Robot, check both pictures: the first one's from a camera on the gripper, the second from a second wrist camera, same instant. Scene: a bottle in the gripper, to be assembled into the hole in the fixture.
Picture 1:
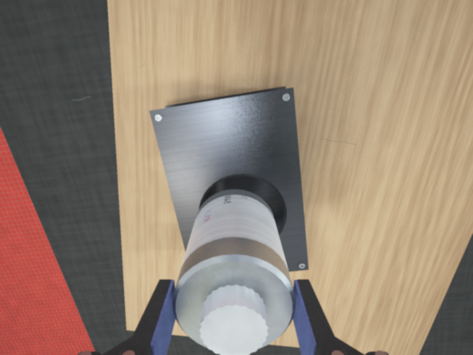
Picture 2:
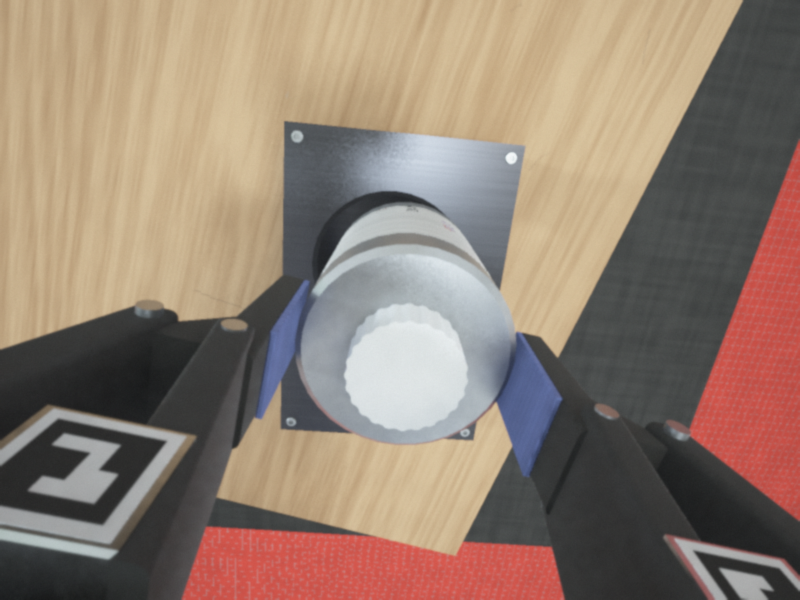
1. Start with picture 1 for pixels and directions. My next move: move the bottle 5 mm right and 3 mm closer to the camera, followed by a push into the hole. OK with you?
Yes. It's already straight, so go ahead.
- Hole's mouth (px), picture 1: (242, 215)
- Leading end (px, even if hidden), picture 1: (235, 224)
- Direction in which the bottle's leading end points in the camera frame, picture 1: [0.00, -0.33, 0.94]
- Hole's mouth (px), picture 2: (389, 268)
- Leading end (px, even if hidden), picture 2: (403, 270)
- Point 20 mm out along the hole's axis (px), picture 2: (389, 282)
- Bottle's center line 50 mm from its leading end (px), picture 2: (404, 312)
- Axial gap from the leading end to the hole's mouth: 9 mm
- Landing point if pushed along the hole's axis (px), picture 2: (402, 265)
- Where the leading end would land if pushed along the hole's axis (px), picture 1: (235, 218)
